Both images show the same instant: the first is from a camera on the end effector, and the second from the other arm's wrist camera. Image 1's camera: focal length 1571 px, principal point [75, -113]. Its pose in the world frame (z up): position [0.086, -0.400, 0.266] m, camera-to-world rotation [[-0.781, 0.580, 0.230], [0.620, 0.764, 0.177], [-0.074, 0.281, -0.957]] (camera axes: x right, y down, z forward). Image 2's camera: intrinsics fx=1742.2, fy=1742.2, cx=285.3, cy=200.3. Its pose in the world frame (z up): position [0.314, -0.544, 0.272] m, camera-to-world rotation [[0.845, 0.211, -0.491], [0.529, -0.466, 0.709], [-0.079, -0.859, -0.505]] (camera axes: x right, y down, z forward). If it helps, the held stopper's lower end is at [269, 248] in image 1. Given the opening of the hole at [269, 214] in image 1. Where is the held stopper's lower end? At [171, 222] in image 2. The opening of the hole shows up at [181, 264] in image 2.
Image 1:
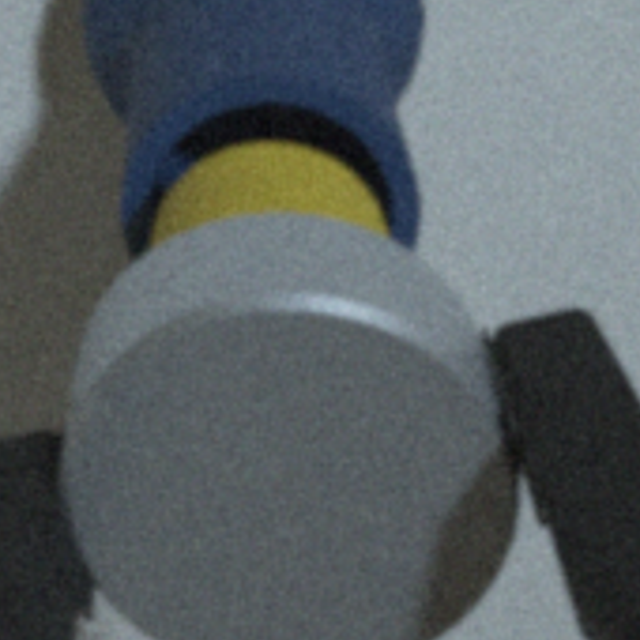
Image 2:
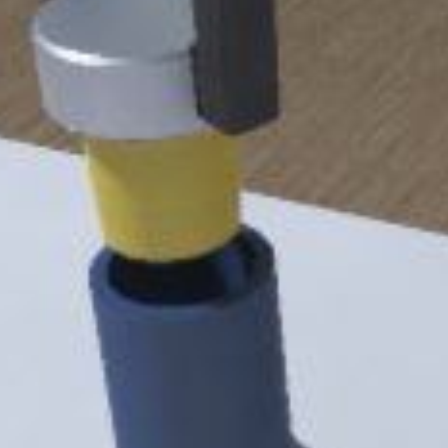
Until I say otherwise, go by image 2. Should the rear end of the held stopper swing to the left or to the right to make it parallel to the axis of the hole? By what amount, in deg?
0°

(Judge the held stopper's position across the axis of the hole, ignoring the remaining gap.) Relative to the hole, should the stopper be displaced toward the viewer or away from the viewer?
Away from the viewer

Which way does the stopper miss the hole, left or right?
left

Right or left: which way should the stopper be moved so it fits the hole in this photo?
right

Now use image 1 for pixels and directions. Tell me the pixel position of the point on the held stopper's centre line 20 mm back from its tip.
[276, 347]

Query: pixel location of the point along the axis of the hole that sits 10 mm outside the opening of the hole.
[273, 255]

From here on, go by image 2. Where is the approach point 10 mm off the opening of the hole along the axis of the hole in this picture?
[176, 220]

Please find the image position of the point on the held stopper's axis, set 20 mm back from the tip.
[160, 129]

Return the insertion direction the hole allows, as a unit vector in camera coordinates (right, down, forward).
[0.08, 0.86, 0.51]

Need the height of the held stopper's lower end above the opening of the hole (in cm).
1.01

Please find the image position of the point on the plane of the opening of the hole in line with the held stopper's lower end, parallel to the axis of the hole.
[177, 267]

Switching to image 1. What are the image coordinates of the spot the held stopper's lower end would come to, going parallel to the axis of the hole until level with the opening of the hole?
[265, 206]

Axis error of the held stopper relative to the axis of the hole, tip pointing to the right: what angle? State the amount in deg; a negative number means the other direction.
0

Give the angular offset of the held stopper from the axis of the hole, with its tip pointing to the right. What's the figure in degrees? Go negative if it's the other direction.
0
